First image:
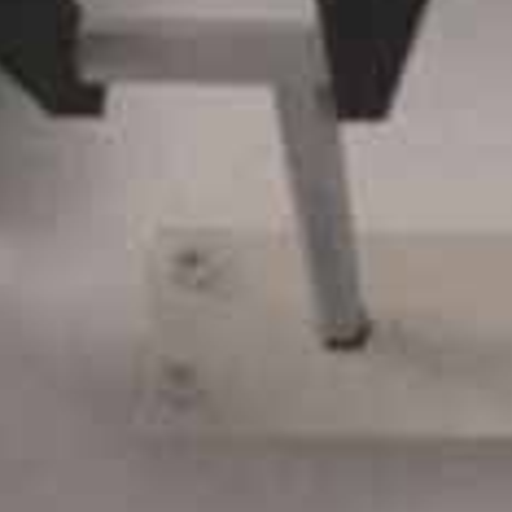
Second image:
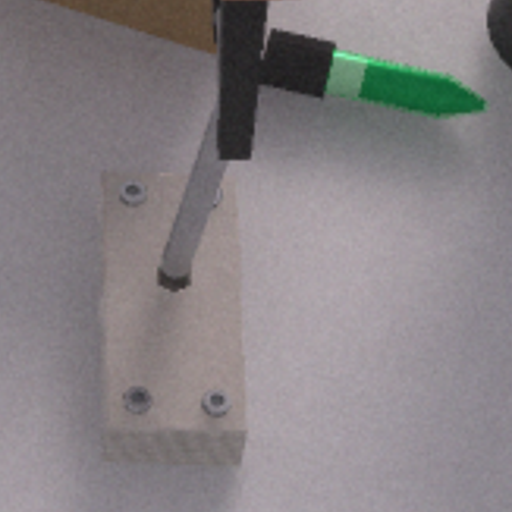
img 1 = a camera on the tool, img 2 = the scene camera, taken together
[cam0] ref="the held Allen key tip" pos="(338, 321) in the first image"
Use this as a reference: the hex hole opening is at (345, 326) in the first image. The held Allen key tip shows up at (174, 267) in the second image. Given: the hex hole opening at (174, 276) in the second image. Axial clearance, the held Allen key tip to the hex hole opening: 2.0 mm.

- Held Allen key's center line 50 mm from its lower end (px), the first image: (303, 77)
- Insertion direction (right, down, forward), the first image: [-0.01, 0.41, 0.91]
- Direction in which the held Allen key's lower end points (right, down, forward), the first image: [-0.01, 0.50, 0.87]
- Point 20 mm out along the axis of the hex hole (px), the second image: (184, 215)
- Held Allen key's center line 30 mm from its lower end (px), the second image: (206, 174)
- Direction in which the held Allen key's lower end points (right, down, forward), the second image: [-0.07, 0.57, 0.82]
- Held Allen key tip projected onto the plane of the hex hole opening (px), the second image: (173, 273)
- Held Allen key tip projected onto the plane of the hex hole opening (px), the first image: (339, 327)

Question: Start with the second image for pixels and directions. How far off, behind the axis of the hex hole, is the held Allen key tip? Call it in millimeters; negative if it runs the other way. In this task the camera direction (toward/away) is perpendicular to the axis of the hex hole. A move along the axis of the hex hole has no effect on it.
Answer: 1

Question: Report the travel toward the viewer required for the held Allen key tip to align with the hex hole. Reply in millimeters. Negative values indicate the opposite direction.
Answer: 1

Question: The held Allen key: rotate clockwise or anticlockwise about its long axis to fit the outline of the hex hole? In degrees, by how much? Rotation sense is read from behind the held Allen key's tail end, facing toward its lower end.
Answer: 0.0 degrees

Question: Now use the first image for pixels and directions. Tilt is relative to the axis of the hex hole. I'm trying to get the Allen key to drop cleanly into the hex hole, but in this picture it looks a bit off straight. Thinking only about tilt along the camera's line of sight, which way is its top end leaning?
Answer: Away from the camera
